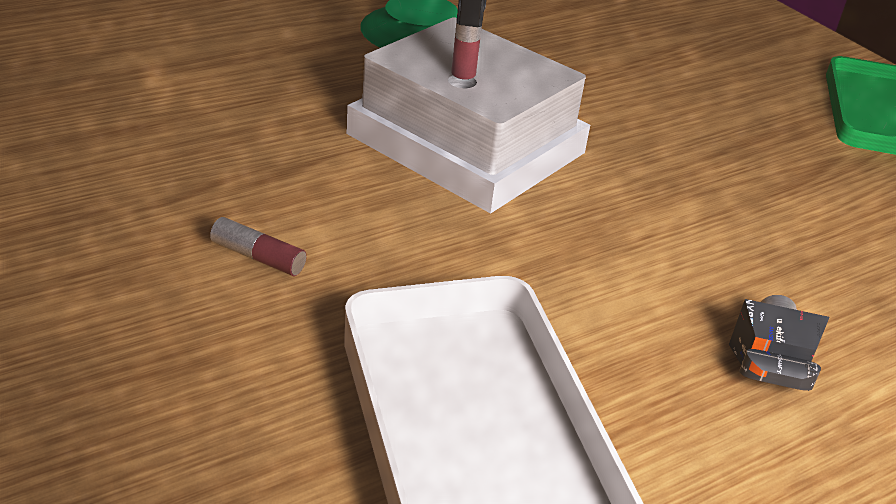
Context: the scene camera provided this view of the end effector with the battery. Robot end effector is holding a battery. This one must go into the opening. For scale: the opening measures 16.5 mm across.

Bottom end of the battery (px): [463, 73]
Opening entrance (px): [462, 81]
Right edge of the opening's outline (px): [476, 82]
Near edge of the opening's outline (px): [461, 88]
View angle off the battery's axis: 60.2 degrees
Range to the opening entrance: 58.0 cm
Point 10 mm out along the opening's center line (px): [464, 65]
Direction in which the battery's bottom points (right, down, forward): [-0.08, 0.76, 0.64]
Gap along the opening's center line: 2.1 mm
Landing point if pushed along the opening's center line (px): [463, 76]

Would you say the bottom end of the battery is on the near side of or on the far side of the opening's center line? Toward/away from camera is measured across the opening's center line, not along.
Far side

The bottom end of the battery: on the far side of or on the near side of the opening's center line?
Far side
